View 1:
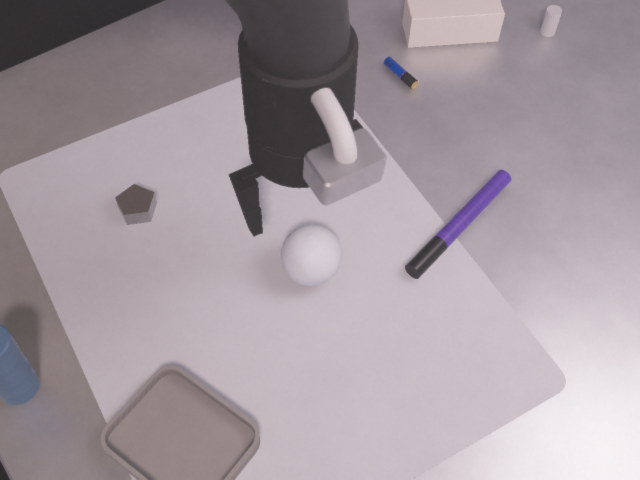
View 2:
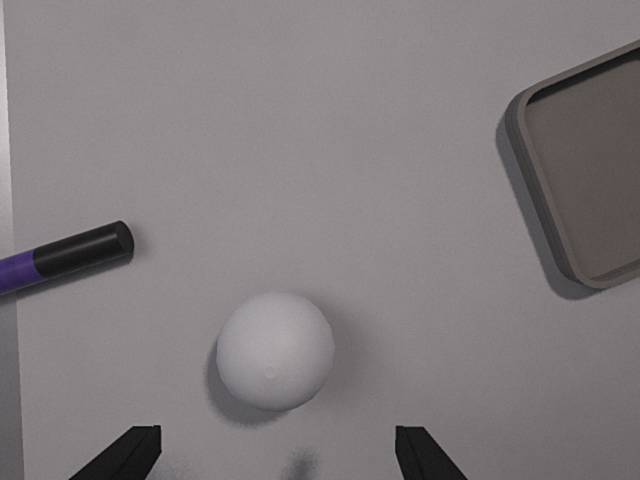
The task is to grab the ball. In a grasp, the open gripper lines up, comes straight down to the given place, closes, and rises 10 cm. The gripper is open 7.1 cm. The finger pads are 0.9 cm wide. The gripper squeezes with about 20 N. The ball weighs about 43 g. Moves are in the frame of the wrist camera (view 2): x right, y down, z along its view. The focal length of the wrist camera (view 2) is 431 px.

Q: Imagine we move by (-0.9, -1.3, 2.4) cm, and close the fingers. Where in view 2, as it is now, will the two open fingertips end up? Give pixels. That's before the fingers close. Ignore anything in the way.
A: (160, 370) and (357, 371)

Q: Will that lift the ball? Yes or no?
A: No
